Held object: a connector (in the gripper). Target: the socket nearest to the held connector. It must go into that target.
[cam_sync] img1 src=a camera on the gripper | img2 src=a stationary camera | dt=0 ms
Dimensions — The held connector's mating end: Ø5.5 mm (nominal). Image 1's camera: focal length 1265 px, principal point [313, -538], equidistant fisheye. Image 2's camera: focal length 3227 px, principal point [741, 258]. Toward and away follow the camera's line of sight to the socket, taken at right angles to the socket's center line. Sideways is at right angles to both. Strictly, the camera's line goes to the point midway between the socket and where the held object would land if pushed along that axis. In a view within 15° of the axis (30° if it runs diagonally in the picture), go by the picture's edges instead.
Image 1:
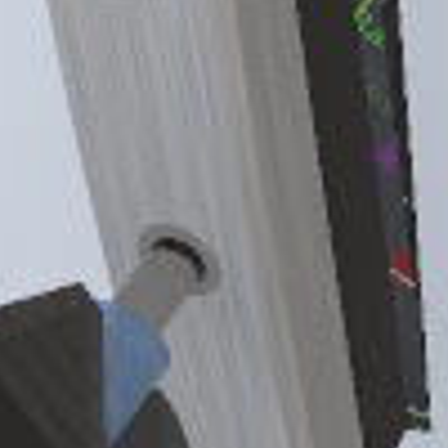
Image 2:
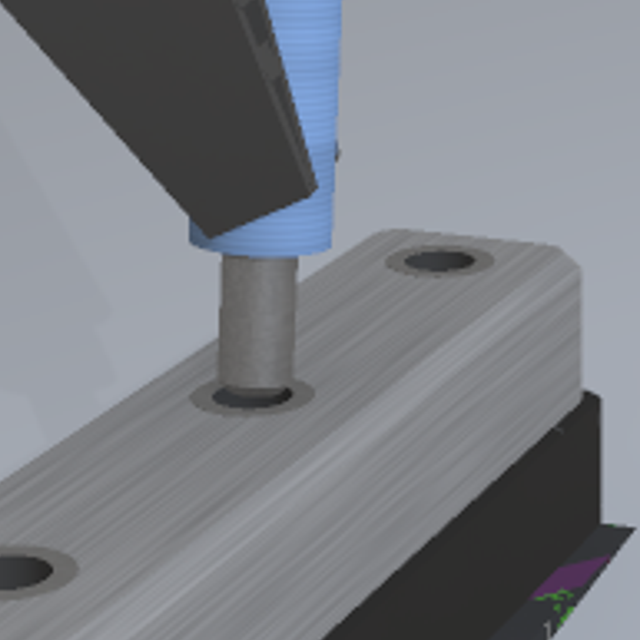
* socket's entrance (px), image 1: [178, 260]
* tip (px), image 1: [176, 263]
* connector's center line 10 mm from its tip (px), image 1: [125, 330]
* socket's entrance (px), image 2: [252, 395]
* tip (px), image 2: [254, 390]
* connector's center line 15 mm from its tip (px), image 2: [262, 188]
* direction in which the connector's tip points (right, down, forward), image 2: [-0.07, 0.98, 0.19]
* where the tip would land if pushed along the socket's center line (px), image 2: [254, 395]
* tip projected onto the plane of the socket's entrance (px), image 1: [178, 261]

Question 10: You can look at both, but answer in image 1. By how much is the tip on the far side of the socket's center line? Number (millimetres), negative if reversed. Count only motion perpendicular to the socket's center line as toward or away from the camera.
0.2

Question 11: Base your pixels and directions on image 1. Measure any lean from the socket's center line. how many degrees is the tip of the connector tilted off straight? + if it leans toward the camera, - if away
+6°

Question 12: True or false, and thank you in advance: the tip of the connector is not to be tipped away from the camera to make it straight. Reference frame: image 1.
False

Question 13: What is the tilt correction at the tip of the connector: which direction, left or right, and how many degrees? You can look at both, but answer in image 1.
Right, 3°

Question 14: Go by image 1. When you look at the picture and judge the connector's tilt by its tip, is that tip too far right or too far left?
The tip is too far left.

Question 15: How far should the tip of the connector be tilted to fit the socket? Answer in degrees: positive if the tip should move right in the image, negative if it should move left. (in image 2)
+4°

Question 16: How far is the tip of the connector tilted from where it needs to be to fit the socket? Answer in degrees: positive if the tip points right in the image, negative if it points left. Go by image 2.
-4°

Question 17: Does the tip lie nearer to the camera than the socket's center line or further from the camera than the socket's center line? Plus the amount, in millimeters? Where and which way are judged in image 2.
0.1 mm further
